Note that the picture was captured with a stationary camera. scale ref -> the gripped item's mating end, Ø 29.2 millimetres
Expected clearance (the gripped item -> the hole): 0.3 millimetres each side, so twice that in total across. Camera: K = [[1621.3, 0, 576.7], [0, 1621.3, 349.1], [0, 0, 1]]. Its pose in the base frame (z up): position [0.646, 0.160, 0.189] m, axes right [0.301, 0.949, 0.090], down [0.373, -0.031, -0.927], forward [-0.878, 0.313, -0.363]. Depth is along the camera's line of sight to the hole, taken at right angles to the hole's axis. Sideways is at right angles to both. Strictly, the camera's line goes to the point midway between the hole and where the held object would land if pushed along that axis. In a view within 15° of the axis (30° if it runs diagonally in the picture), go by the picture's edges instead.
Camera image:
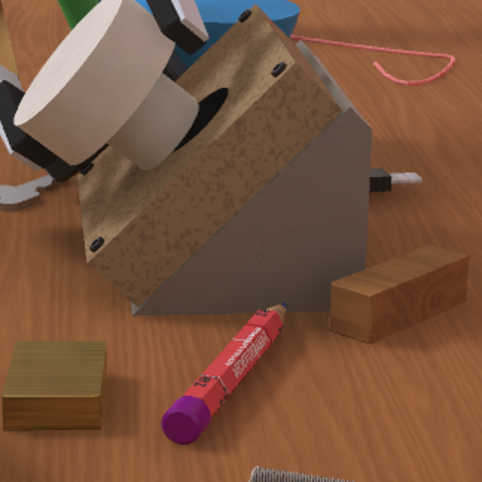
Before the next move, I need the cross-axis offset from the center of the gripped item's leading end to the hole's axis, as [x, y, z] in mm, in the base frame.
[1.2, 6.6, 6.8]
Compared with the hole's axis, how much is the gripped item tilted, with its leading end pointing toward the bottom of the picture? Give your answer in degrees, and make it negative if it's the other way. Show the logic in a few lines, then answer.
Leading end at (171, 136)
30 mm back along its center line: (96, 78)
If it were straight, that would be at (102, 71)
The difference has a component of 9.0 px toward the bottom of the picture
At about 3.13 px/mm, that's 9.0 / 3.13 = 2.9 mm
Its tail end leans asin(2.9 / 30) = 6° that way, so its leading end points toward the top of the picture
Final answer: -6
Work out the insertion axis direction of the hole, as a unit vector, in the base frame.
[0.00, 0.72, -0.70]
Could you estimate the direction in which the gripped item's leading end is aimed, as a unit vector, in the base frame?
[-0.02, 0.78, -0.63]
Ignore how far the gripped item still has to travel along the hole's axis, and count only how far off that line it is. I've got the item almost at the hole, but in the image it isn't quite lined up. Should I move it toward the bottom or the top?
top
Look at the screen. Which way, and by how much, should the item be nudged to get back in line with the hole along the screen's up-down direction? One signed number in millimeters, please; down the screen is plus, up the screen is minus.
-9.3 mm
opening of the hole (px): (195, 120)
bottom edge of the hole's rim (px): (163, 153)
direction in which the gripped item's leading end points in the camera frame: [0.68, 0.55, 0.49]
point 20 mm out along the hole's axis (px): (150, 77)
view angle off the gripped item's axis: 76 deg
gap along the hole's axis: 1.5 mm
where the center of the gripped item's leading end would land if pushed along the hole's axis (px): (174, 139)
